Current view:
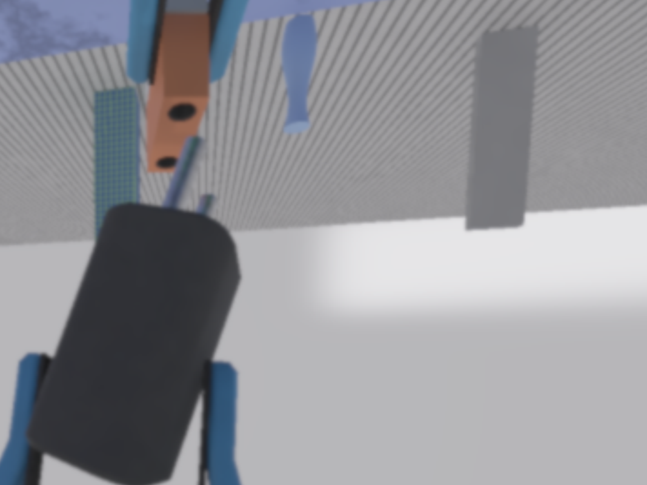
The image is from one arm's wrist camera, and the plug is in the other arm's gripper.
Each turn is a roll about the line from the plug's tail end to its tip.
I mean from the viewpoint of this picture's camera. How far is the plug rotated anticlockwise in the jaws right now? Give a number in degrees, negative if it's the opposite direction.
10

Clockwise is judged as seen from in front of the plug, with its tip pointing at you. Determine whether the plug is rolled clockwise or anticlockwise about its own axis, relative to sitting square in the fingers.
clockwise

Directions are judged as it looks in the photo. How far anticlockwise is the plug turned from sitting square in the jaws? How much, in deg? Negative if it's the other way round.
10

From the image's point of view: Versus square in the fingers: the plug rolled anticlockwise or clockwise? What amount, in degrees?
anticlockwise, 10°
